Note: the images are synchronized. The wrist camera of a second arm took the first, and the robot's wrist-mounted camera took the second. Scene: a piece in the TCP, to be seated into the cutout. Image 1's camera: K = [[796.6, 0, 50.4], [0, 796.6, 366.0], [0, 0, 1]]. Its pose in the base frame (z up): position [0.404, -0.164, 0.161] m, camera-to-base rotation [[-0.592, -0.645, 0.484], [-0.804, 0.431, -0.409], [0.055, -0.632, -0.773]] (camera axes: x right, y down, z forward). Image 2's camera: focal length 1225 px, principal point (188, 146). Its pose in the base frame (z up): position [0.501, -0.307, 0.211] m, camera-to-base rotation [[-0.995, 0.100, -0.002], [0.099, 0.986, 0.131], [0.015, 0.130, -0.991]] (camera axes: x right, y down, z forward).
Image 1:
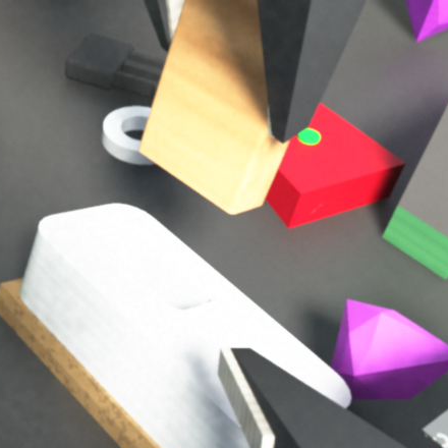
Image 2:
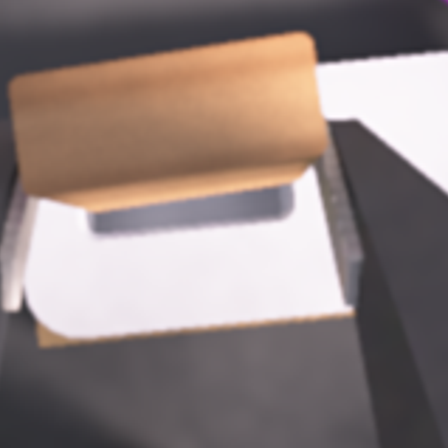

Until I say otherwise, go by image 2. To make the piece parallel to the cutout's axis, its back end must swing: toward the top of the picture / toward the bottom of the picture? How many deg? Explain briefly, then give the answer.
Leading end at (187, 152)
30 mm back along its center line: (175, 130)
If it were straight, that would be at (184, 118)
The difference has a component of 11.1 px toward the bottom of the picture
At about 9.07 px/mm, that's 11.1 / 9.07 = 1.2 mm
Its back end leans asin(1.2 / 30) = 2° that way, so its leading end points toward the top of the picture
So: 2 deg up
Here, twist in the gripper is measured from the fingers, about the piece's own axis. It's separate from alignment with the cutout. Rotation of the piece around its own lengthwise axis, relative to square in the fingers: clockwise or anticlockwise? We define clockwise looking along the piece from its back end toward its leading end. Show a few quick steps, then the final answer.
Across its leading end, its midline runs from (77, 168) to (299, 135)
Square in the fingers, that would run from (75, 153) to (300, 150)
So it's rolled about 8° anticlockwise
So: anticlockwise
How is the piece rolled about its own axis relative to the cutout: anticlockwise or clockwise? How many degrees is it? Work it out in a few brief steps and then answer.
Across its leading end, its midline runs from (77, 168) to (299, 135)
Matched to the cutout, that would run from (76, 163) to (299, 140)
So it's rolled about 3° anticlockwise
So: 3 deg anticlockwise
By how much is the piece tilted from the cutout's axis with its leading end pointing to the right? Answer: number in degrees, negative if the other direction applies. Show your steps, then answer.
Leading end at (187, 152)
30 mm back along its center line: (175, 130)
If it were straight, that would be at (184, 118)
The difference has a component of 9.1 px to the left
At about 9.17 px/mm, that's 9.1 / 9.17 = 1.0 mm
Its back end leans asin(1.0 / 30) = 2° that way, so its leading end points to the right
So: 2
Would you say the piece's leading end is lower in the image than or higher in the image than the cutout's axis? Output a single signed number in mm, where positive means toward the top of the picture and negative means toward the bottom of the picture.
1.3
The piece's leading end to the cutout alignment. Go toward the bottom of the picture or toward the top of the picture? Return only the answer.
down
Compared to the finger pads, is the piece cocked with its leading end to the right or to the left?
right
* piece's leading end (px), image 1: (199, 176)
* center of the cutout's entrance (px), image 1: (154, 264)
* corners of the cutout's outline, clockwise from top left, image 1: (95, 233), (133, 225), (215, 297), (178, 309)
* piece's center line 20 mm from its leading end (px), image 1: (229, 93)
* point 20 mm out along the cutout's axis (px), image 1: (183, 196)
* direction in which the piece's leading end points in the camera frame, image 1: [-0.21, 0.73, 0.65]
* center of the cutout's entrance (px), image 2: (184, 180)
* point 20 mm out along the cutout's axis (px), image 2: (182, 166)
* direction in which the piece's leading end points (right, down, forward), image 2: [0.04, 0.08, 1.00]
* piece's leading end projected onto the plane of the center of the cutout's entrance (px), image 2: (189, 172)
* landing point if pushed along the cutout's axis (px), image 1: (160, 266)
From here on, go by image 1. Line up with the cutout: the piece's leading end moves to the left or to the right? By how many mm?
1.5 mm left
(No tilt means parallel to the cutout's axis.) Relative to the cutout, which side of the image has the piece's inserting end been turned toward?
Right
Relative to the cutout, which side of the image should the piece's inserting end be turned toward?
Left
